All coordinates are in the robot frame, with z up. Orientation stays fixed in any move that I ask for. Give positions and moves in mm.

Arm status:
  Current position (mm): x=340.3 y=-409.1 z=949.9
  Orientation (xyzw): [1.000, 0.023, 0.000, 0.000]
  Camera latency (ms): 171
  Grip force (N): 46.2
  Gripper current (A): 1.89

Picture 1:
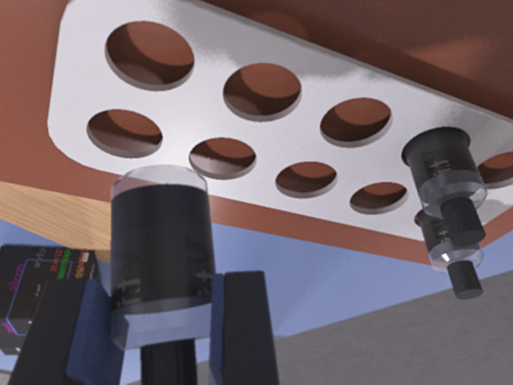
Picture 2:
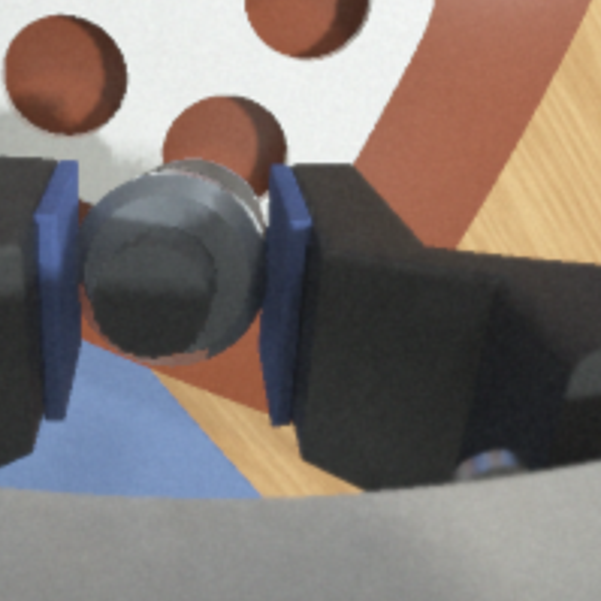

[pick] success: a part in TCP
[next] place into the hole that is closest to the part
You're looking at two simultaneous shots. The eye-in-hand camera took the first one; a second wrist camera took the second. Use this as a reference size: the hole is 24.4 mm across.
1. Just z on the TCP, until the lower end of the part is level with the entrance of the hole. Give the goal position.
x=340.3 y=-409.1 z=909.7

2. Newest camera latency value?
171 ms
